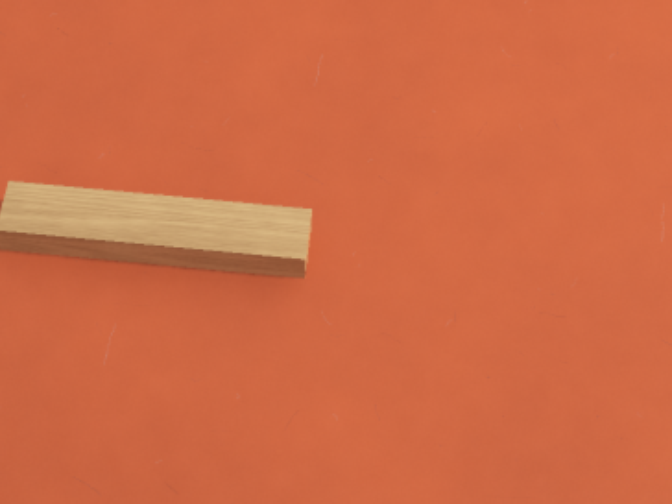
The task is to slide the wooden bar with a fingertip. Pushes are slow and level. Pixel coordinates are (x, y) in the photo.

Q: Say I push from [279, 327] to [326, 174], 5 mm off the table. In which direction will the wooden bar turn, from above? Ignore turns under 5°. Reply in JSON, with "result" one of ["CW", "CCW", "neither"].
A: {"result": "CCW"}
